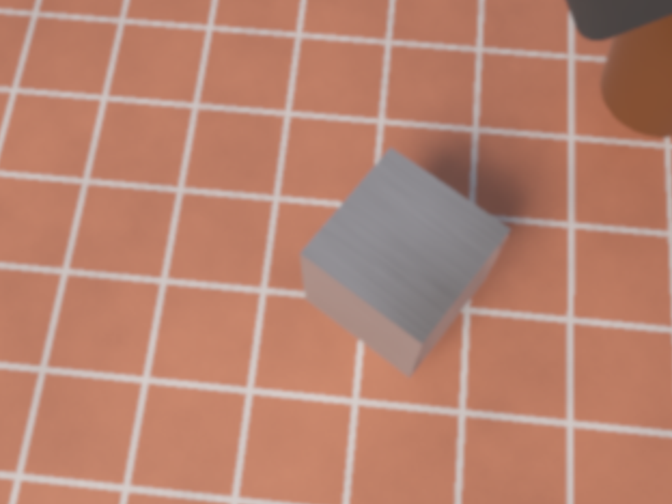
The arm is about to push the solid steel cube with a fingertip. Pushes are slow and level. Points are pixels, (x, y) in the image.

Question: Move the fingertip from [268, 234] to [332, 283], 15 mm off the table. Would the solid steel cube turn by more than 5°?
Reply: Yes
